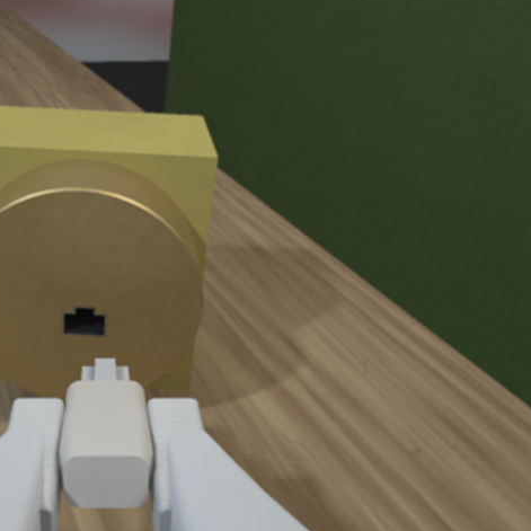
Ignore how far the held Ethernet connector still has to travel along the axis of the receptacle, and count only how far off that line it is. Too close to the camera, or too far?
Too close.

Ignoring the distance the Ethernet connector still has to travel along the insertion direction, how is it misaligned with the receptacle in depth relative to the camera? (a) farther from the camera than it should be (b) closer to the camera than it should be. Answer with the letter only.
b

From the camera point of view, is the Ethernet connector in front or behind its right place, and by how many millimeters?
In front, 1.7 mm

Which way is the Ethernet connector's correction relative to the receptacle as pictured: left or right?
Left

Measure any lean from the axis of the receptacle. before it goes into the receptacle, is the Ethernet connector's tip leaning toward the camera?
no

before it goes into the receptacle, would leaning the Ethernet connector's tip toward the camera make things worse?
no
